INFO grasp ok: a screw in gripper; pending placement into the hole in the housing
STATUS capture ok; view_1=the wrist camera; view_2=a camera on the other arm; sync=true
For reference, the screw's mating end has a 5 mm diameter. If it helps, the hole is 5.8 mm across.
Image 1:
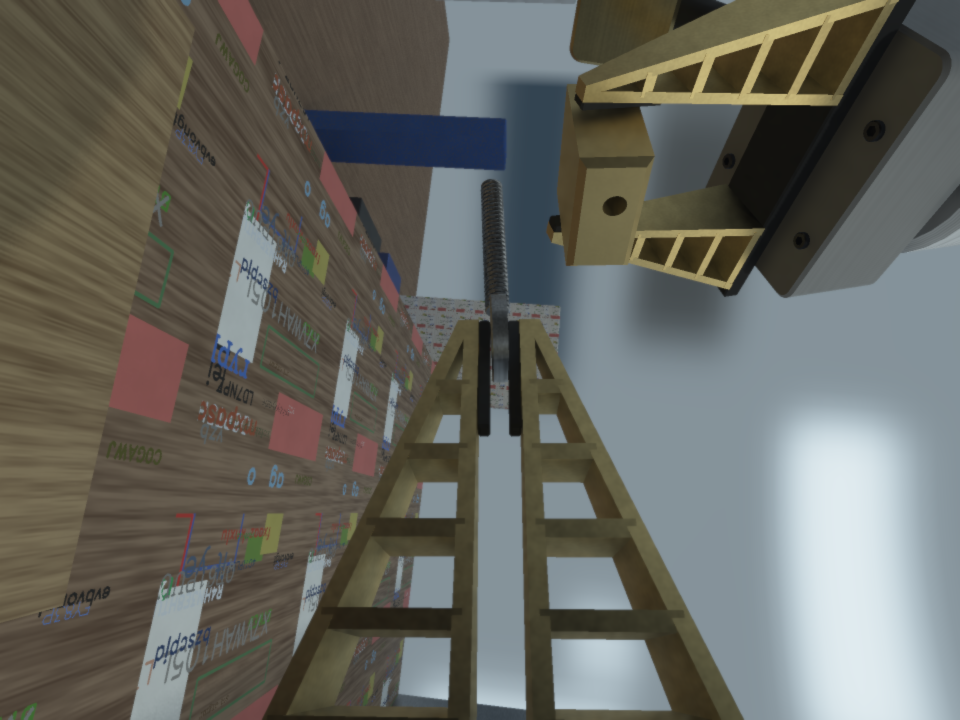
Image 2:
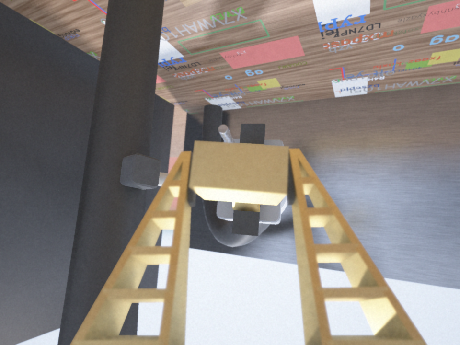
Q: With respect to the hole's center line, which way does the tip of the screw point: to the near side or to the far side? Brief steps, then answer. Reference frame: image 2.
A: Tip at (222, 128)
10 mm back along its center line: (227, 136)
If it were straight, that would be at (224, 136)
The difference has a component of 1.3 px to the near side
At about 1.77 px/mm, that's 1.3 / 1.77 = 0.7 mm
Its tail end leans asin(0.7 / 10) = 4° that way, so its tip points to the far side
Answer: far side

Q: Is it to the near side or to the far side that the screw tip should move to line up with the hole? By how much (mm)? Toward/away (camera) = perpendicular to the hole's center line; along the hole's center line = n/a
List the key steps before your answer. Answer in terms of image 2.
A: Image 2: tip at (222, 128), hole at (232, 186)
Image 1: tip at (491, 186), hole at (614, 206)
Let g be the gap along the axis, d the offset away from image 2's camera, and s the offset to the right in image 2
s ≈ 2.9 mm
In image 2 it looks -28.7 mm out along the axis: 0.19 g - 0.98 d + 0.06 s = -28.7
In image 1 it looks -11.5 mm out along the axis: 0.64 g - 0.48 d + 0.6 s = -11.5
Solving: g = 1.6 mm, d = 29.8 mm
Answer: near side, 29.8 mm

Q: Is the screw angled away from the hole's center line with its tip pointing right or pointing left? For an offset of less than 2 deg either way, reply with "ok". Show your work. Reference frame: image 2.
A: Tip at (222, 128)
10 mm back along its center line: (227, 136)
If it were straight, that would be at (224, 136)
The difference has a component of 2.2 px right
At about 1.89 px/mm, that's 2.2 / 1.89 = 1.2 mm
Its tail end leans asin(1.2 / 10) = 7° that way, so its tip points left
Answer: left
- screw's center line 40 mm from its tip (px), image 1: (498, 338)
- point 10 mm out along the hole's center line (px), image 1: (620, 234)
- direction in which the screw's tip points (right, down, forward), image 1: [-0.02, -0.87, 0.49]
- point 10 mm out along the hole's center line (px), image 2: (233, 190)
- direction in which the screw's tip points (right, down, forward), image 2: [-0.20, -0.27, -0.94]
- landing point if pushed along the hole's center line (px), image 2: (222, 127)
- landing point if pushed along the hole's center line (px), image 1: (491, 181)
